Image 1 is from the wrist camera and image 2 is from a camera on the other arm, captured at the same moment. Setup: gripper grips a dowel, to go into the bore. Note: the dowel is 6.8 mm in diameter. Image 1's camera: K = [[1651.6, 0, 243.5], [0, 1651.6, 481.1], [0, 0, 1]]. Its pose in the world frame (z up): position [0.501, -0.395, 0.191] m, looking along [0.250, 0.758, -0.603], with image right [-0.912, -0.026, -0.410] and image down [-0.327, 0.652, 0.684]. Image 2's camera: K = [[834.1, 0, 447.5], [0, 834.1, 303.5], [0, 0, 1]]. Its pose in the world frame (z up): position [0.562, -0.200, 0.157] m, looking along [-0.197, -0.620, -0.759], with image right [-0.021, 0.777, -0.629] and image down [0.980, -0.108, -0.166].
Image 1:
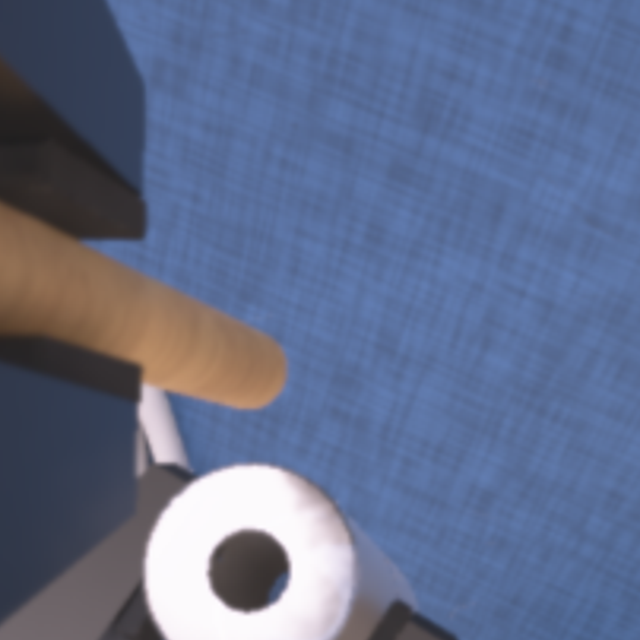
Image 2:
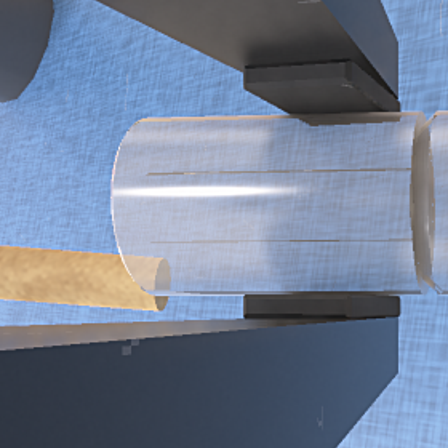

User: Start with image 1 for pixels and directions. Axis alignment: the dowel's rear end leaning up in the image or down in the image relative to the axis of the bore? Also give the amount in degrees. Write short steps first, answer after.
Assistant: Tip at (248, 369)
50 mm back along its center line: (61, 300)
If it were straight, that would be at (71, 159)
The difference has a component of 136.5 px down in the image
At about 16.98 px/mm, that's 136.5 / 16.98 = 8.0 mm
Its rear end leans asin(8.0 / 50) = 9° that way, so its tip points up in the image
So: 9° down
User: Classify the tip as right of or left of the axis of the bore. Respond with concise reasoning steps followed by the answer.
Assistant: Tip at (248, 369), bore at (248, 570)
Gap along the axis ≈ 5.7 mm
Pushed straight in, it lands at (261, 384)
Its miss has a component of 12.4 px right
Scale that way ≈ 11.11 px/mm
Offset = 12.4 / 11.11 = 1.1 mm
So: right
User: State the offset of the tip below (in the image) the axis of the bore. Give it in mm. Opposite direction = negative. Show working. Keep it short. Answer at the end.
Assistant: Tip at (248, 369), bore at (248, 570)
Gap along the axis ≈ 5.7 mm
Pushed straight in, it lands at (261, 384)
Its miss has a component of 185.2 px up in the image
Scale that way ≈ 11.14 px/mm
Offset = 185.2 / 11.14 = 16.6 mm
So: -16.6
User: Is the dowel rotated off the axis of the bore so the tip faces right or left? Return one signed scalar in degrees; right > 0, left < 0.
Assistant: +1
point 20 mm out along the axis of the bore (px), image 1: (196, 538)
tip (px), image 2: (162, 284)
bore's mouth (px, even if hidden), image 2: (153, 207)
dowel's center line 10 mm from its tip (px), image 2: (83, 278)
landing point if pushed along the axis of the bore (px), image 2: (205, 284)
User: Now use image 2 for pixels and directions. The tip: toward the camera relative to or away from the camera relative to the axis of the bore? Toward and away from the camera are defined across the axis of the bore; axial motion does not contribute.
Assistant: away
